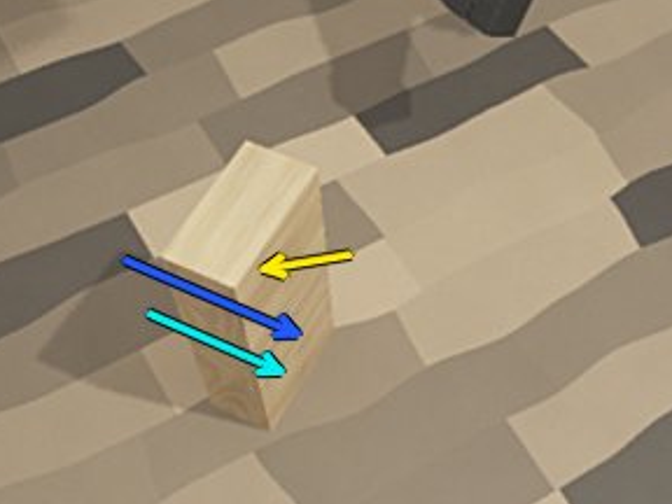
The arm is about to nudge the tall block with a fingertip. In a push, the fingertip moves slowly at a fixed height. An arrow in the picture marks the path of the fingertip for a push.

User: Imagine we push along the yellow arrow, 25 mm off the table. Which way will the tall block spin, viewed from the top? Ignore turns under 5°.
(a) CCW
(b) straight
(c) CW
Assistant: a
